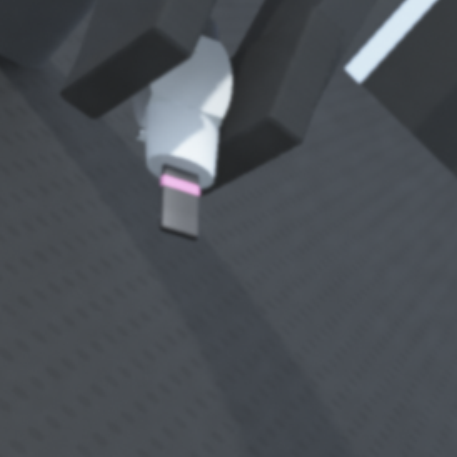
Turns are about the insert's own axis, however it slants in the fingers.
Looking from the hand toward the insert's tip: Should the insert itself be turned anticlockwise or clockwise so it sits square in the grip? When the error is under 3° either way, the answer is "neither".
anticlockwise

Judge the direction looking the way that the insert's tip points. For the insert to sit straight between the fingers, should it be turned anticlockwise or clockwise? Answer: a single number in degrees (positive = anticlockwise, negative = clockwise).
20
